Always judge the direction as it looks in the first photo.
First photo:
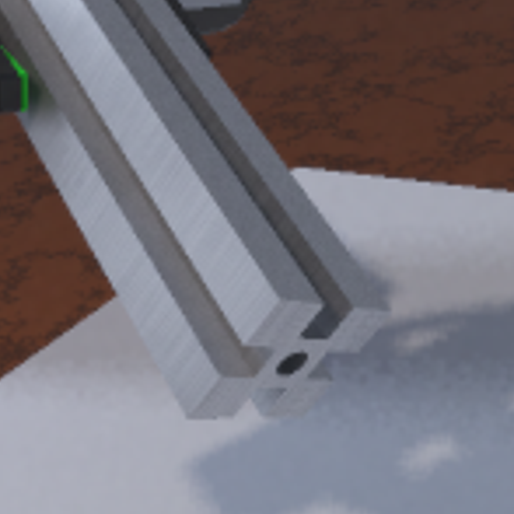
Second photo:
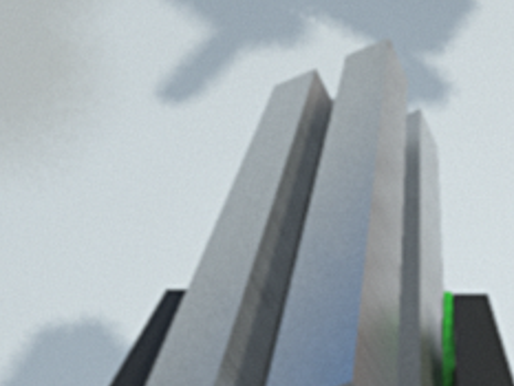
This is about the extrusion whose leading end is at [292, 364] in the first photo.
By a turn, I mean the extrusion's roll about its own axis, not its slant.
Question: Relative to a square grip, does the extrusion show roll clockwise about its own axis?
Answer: Yes
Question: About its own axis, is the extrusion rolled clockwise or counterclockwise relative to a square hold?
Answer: Clockwise
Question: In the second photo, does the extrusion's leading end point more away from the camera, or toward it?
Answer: Away
